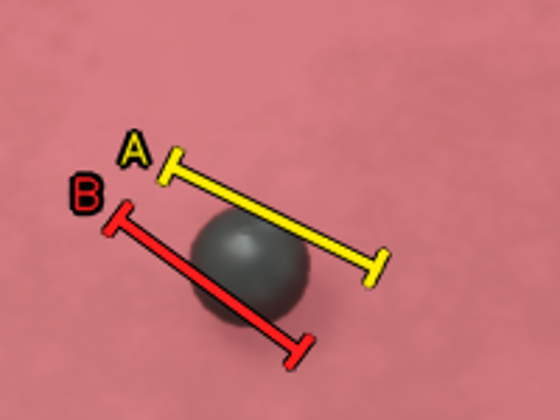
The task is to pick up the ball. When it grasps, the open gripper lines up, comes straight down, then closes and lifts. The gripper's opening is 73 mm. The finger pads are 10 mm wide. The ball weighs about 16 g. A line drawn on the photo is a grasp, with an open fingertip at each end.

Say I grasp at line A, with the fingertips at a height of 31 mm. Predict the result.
It slips out of the fingers as they lift.
